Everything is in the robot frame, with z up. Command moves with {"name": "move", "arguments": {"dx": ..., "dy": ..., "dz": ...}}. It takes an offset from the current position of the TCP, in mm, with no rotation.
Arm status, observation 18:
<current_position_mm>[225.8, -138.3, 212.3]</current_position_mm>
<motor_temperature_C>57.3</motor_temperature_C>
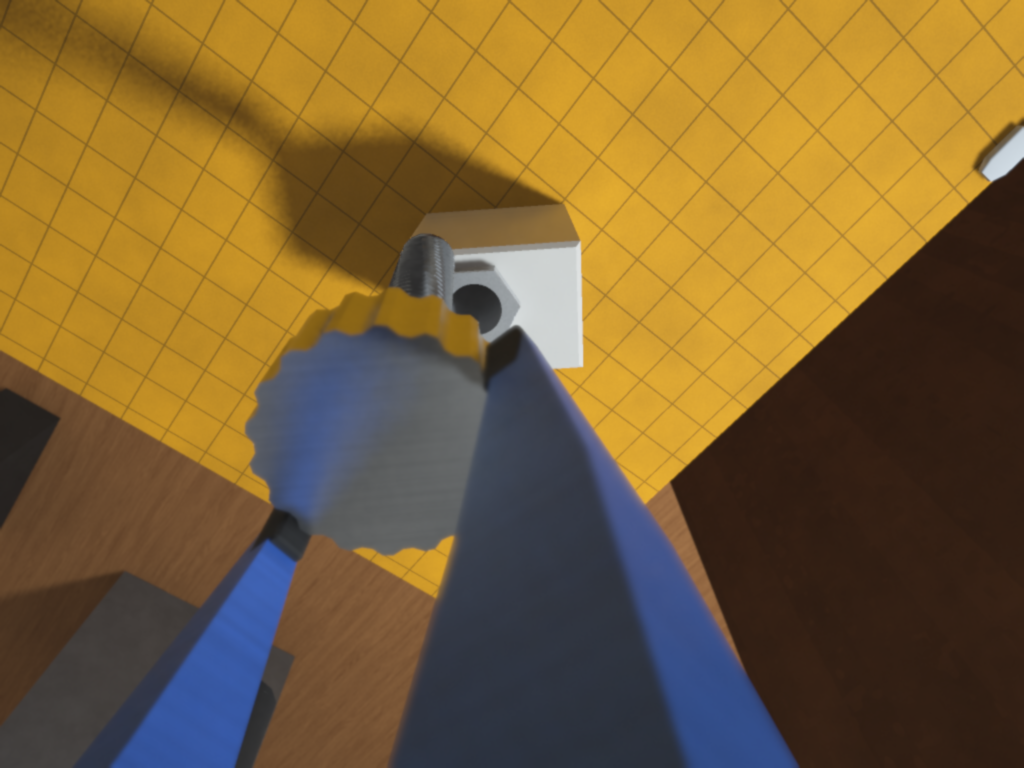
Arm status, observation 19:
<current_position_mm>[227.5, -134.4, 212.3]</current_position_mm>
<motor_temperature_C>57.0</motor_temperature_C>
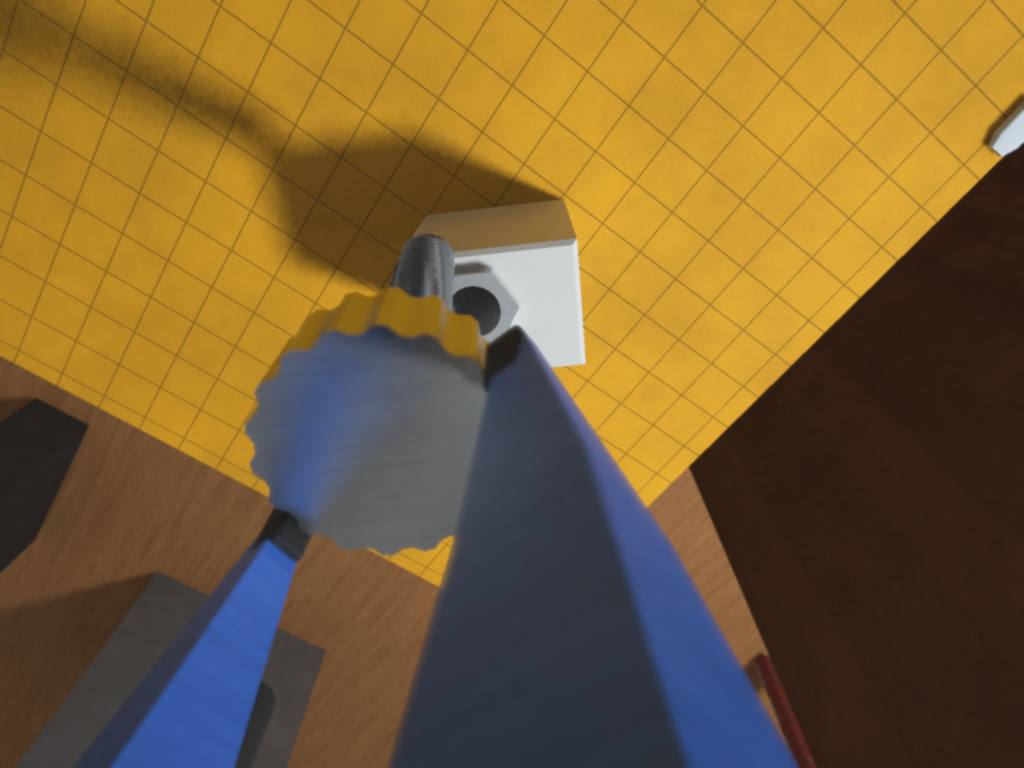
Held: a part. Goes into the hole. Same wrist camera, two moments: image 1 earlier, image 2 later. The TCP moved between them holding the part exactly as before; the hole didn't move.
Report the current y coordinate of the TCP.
-134.4

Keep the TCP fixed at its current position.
{"name": "move", "arguments": {"dx": 0.0, "dy": 0.0, "dz": 0.0}}

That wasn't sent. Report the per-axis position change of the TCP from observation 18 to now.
[1.7, 3.9, 0.0]
